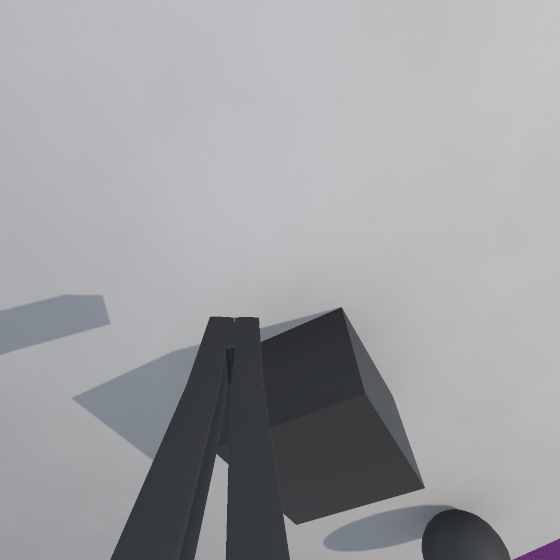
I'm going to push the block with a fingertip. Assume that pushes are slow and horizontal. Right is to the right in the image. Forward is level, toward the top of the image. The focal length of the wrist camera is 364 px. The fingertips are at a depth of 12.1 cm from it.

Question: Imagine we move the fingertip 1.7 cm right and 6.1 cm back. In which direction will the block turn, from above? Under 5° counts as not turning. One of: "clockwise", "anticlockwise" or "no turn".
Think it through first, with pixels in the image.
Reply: The push goes from [235, 335] to [285, 444].
In the image, it goes mostly down.
The center of mass is at [318, 418]. Projected to the push's height, it's at [322, 453].
The push's line passes left of the center of mass.
Pushing down, left of the center of mass, turns it counterclockwise.
Answer: anticlockwise

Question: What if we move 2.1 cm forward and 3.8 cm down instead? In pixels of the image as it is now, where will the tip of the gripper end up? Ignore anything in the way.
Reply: [238, 227]

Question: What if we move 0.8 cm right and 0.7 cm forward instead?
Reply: [257, 319]

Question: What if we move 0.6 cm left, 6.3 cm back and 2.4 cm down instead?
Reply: [236, 402]

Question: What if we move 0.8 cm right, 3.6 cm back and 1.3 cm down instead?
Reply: [263, 381]

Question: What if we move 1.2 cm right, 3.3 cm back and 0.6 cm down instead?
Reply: [271, 388]

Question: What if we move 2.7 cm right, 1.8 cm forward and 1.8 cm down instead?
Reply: [312, 260]
